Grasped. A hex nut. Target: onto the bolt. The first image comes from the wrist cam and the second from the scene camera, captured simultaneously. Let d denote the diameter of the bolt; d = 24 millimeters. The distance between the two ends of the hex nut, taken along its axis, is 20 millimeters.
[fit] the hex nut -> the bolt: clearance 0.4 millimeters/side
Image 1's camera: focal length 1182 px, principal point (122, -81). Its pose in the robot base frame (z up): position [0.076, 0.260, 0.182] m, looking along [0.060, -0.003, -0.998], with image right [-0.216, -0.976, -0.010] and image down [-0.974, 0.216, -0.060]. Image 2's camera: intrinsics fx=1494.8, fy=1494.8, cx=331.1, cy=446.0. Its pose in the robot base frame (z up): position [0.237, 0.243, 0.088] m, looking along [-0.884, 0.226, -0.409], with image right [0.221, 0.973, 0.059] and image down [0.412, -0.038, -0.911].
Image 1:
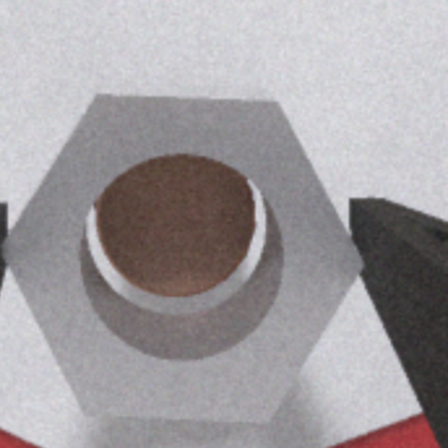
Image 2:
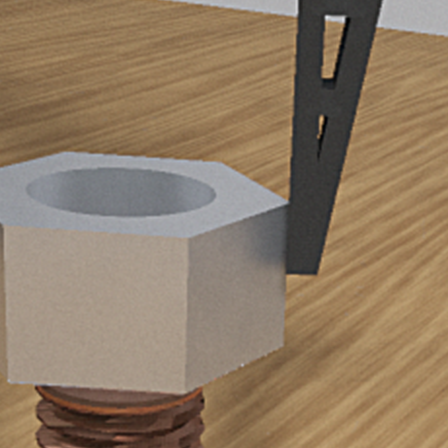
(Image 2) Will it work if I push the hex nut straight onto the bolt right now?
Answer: Yes. It's lined up and straight, so slide it straight on.
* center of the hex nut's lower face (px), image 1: (176, 223)
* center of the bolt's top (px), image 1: (175, 216)
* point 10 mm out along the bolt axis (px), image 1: (177, 230)
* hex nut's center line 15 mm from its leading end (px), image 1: (180, 247)
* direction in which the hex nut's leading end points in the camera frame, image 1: [0.01, 0.06, 1.00]
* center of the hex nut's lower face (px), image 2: (121, 337)
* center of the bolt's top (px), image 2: (120, 371)
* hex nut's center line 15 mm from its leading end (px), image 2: (121, 230)
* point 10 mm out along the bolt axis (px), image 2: (120, 303)
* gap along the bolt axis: 5.1 mm
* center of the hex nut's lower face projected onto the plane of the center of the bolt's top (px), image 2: (121, 371)
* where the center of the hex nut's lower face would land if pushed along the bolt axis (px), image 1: (174, 216)
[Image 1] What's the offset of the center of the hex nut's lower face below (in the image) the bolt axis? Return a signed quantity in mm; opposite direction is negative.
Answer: 0.0
